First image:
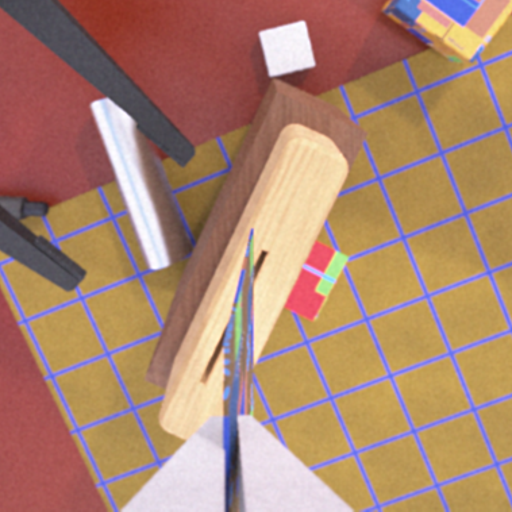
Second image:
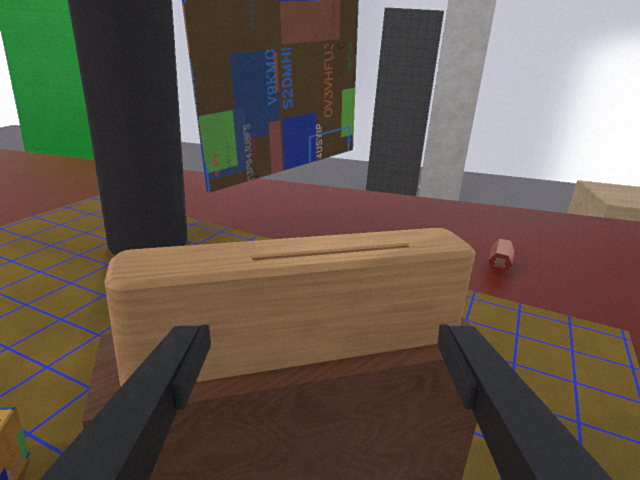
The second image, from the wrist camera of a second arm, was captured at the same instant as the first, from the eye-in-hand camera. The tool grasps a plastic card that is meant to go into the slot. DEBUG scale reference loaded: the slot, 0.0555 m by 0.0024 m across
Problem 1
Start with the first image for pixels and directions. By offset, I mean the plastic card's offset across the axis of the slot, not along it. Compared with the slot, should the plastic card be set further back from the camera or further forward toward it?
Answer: Further back
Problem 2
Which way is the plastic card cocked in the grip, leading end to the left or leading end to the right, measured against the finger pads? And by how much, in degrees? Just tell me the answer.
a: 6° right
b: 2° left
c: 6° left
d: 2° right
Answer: a
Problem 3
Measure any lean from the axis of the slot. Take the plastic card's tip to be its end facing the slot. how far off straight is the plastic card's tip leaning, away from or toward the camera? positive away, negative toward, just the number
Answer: +6°
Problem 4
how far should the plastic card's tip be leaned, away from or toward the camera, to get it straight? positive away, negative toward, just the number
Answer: -6°
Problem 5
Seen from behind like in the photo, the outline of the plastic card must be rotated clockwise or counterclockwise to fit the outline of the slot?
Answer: clockwise
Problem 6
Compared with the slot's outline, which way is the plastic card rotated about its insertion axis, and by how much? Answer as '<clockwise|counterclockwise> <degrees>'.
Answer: counterclockwise 25
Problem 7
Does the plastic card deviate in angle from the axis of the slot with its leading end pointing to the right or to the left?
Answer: right
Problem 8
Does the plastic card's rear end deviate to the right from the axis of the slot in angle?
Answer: no
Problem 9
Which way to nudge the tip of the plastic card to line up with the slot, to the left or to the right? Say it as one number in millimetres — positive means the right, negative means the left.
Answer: -6.3
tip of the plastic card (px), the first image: (252, 315)
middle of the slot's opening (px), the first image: (233, 318)
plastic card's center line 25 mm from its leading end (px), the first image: (247, 349)
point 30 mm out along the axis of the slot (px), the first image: (227, 364)
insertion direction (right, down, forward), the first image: [0.04, -0.11, 0.99]
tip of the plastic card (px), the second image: (288, 168)
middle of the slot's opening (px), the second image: (335, 251)
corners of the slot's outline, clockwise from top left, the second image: (252, 256), (408, 243), (411, 246), (253, 259)
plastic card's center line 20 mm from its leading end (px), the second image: (286, 100)
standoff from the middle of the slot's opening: 28.5 mm
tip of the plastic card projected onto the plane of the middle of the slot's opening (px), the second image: (285, 254)
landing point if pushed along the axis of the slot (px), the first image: (253, 278)
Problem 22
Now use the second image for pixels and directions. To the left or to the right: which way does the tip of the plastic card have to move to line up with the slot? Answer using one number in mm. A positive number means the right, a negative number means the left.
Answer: +16.4
